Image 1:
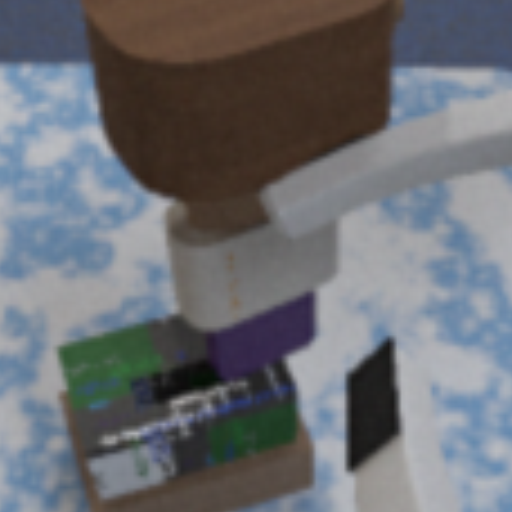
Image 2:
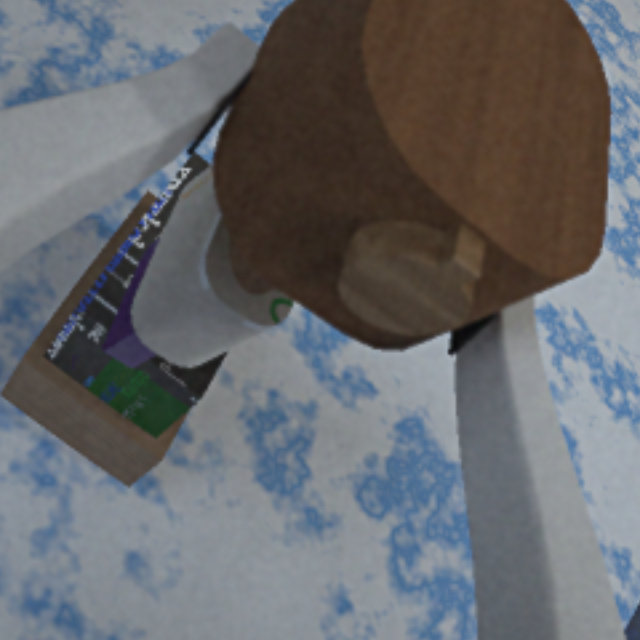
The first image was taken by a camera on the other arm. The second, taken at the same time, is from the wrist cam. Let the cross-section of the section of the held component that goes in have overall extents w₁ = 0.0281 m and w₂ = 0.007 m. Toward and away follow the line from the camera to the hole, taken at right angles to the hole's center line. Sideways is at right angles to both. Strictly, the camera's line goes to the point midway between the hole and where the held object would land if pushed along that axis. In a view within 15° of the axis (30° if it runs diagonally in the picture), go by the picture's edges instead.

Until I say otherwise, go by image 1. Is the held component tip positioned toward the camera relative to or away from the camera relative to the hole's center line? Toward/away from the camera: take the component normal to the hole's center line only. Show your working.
Image 1: tip at (264, 357), hole at (189, 379)
Image 2: tip at (131, 311), hole at (174, 262)
Let g be the gap along the axis, d the offset away from image 1's camera, and s the offset to the right in image 1
s ≈ 19.8 mm
In image 1 it looks 2.7 mm out along the axis: 0.52 g + 0.85 d - 0.06 s = 2.7
In image 2 it looks -14.0 mm out along the axis: 0.6 g - 0.12 d - 0.79 s = -14.0
Solving: g = 3.3 mm, d = 2.6 mm
So: away
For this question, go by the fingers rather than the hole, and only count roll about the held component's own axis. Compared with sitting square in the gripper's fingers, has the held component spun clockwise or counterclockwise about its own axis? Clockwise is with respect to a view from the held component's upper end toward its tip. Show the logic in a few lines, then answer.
Across its tip, its midline runs from (223, 375) to (304, 339)
Square in the fingers, that would run from (220, 369) to (307, 344)
So it's rolled about 10° counterclockwise
So: counterclockwise
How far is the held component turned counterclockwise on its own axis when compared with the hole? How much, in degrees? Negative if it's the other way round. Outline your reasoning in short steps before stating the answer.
Across its tip, its midline runs from (223, 375) to (304, 339)
Matched to the hole, that would run from (220, 369) to (307, 344)
So it's rolled about 10° counterclockwise
So: 10
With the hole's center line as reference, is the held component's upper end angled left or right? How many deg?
1° left
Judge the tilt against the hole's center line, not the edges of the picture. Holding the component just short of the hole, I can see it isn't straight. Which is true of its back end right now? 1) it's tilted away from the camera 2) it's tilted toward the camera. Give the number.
1
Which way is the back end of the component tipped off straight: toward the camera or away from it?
The back end is tipped away from the camera.
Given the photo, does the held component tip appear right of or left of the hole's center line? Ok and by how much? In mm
19.8 mm right
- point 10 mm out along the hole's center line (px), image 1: (186, 358)
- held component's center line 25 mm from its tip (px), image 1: (258, 289)
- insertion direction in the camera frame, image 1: [-0.02, 0.65, 0.76]
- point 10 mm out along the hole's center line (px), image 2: (191, 242)
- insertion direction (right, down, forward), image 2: [-0.64, 0.51, 0.57]
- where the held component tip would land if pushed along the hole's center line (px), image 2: (126, 317)
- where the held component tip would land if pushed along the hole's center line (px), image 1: (264, 363)
